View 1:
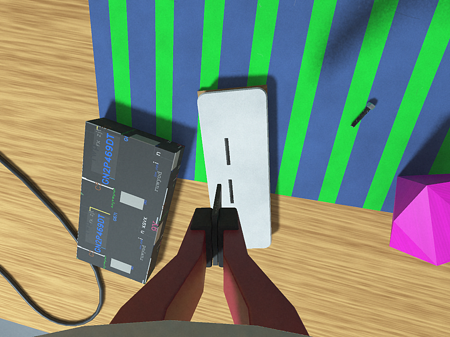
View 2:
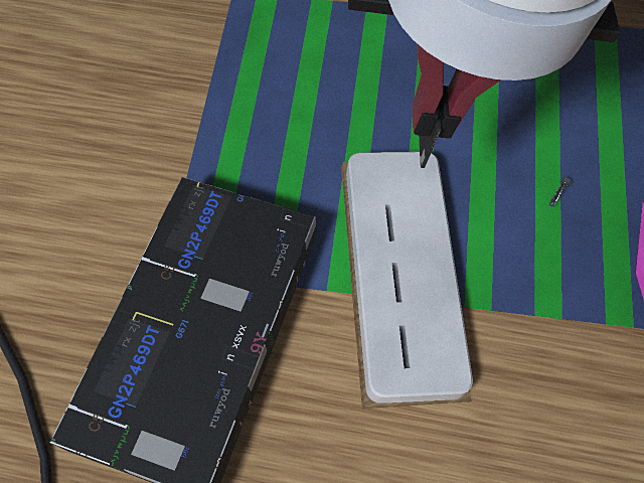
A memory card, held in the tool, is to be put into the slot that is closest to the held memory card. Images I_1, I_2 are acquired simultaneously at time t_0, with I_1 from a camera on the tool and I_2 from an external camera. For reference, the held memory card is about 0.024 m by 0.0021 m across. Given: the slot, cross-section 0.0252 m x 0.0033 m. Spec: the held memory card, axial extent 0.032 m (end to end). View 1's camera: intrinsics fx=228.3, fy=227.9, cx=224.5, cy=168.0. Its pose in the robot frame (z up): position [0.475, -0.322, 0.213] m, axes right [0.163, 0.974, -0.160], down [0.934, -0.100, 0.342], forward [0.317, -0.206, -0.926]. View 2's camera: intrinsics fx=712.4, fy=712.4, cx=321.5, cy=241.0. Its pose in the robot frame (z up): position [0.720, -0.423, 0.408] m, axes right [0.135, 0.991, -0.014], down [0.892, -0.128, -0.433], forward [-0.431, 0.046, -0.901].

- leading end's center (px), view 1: [219, 204]

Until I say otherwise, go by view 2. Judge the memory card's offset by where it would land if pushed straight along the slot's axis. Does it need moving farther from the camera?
Yes.
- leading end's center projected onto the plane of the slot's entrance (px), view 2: [392, 229]
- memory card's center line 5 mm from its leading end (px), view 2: [423, 142]
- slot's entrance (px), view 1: [227, 151]
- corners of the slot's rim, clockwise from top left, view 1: [224, 138], [228, 137], [230, 164], [226, 165]
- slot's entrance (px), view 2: [389, 222]
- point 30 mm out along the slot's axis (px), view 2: [397, 198]
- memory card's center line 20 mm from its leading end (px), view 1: [217, 225]
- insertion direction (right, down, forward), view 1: [0.08, -0.34, 0.94]
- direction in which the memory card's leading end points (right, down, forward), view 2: [-0.11, 0.46, 0.88]
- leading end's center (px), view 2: [421, 147]
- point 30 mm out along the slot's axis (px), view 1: [224, 162]
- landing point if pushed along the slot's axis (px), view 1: [229, 156]
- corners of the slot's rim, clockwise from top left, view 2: [385, 204], [390, 204], [394, 241], [389, 241]

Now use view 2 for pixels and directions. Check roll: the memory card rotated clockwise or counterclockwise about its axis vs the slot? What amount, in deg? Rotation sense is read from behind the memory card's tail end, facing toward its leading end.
5° clockwise

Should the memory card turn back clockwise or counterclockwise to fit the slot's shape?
counterclockwise
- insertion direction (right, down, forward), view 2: [-0.07, 0.44, 0.90]
